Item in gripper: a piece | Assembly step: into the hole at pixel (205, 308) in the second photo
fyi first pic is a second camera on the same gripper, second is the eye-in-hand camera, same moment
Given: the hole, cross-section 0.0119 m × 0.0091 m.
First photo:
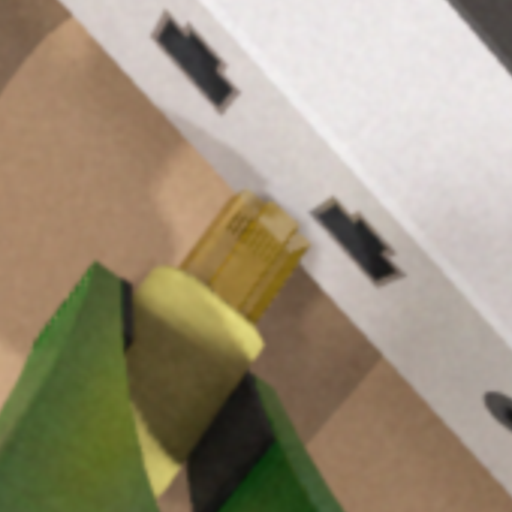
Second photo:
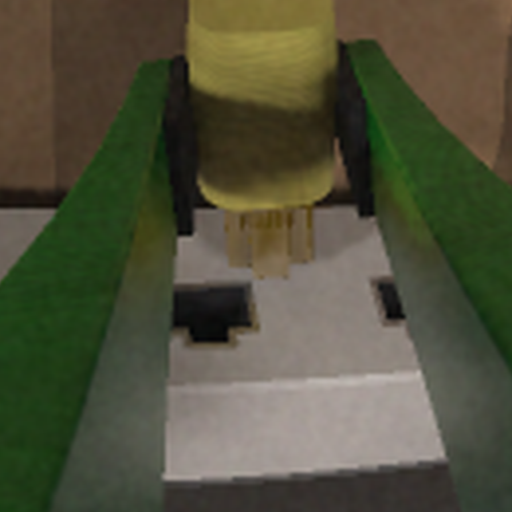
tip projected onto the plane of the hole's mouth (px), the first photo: [286, 204]
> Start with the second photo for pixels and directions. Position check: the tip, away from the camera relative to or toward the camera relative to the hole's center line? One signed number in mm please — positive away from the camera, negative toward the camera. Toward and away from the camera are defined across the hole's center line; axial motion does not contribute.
+10.2
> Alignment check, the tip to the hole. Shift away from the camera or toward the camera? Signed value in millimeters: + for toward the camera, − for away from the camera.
+10.2
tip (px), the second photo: [268, 248]
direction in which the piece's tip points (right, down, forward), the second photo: [-0.03, 0.77, 0.64]
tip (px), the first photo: [270, 219]
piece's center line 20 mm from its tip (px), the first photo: [187, 335]
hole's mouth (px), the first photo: [356, 243]
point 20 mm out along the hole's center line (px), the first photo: [253, 347]
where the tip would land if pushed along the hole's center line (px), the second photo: [265, 262]
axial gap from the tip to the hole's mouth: 3.3 mm
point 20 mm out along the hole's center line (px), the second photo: [222, 211]
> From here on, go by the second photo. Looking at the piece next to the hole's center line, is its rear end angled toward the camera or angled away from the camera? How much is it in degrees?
toward, 2.5 degrees
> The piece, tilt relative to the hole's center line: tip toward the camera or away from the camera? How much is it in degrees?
away, 2.5 degrees
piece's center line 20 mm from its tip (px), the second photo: [265, 148]
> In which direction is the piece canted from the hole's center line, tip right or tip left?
right
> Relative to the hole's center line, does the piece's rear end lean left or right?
left
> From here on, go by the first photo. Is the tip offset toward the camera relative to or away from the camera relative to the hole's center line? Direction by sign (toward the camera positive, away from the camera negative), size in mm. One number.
-6.8
